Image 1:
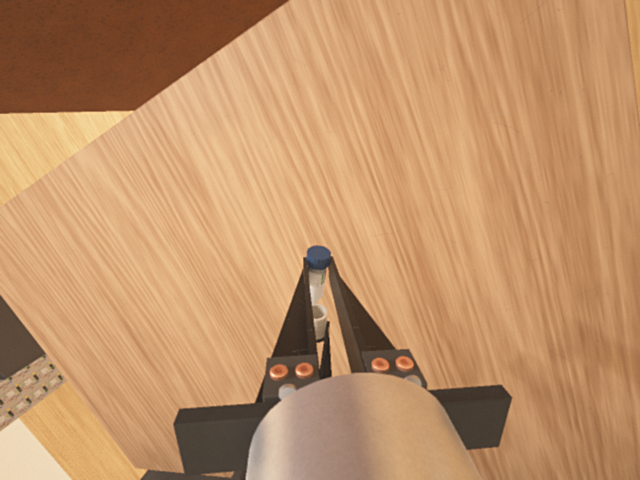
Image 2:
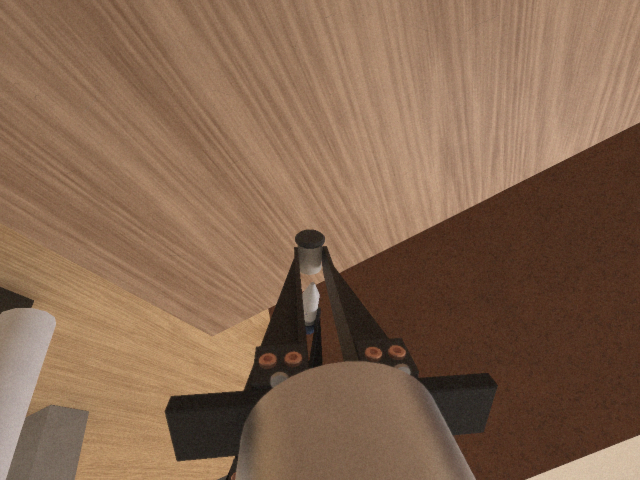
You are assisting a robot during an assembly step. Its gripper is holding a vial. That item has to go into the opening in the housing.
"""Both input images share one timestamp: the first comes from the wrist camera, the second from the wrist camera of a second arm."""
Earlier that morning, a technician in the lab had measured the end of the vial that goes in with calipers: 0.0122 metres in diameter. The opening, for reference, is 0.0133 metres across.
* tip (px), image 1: (312, 304)
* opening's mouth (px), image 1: (316, 311)
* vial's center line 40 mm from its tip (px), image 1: (318, 259)
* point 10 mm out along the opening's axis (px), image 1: (316, 302)
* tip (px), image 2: (312, 283)
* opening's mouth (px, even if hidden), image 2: (309, 267)
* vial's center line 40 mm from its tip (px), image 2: (307, 321)
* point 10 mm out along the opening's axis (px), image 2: (309, 278)
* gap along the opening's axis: 11.6 mm
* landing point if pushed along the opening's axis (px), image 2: (313, 270)
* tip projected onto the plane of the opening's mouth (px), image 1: (312, 315)

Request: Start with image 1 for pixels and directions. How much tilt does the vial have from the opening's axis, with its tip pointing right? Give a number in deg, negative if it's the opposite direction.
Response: -5

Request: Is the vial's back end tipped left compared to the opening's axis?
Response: no
